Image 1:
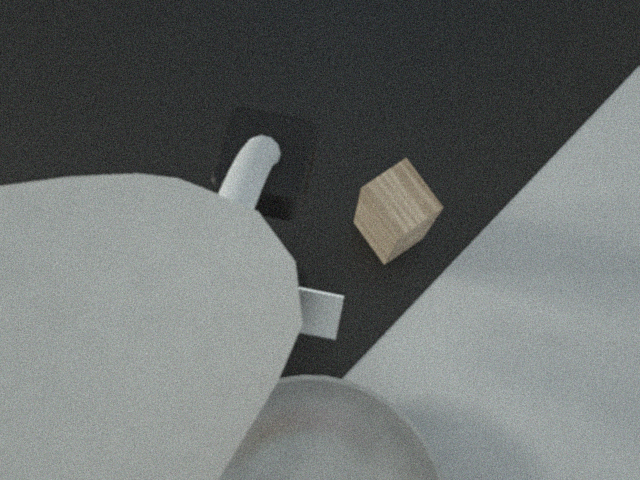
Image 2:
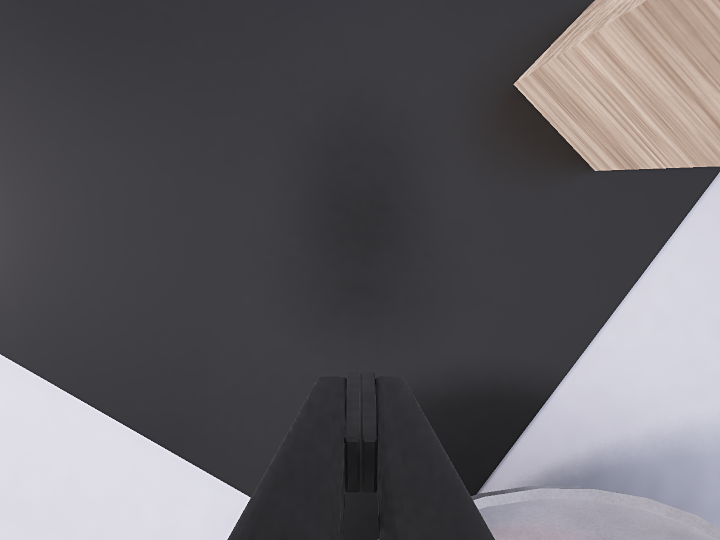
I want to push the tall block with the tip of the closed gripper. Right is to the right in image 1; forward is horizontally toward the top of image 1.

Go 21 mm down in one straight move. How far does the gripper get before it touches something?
All the way
